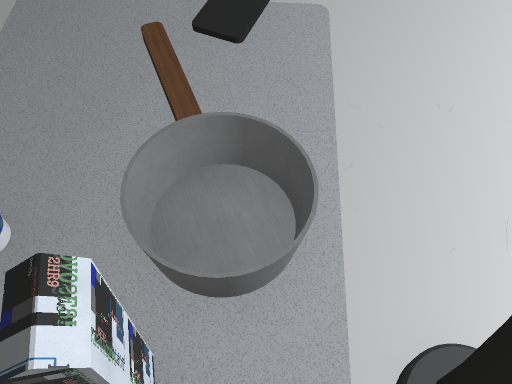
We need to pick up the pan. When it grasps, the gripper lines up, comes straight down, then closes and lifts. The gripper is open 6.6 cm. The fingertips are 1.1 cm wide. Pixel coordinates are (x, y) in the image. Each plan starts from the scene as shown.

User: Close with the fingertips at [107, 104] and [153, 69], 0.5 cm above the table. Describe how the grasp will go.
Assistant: A finger hits the pan on the way in.

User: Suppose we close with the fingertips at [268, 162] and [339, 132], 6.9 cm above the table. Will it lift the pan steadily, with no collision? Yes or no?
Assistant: No
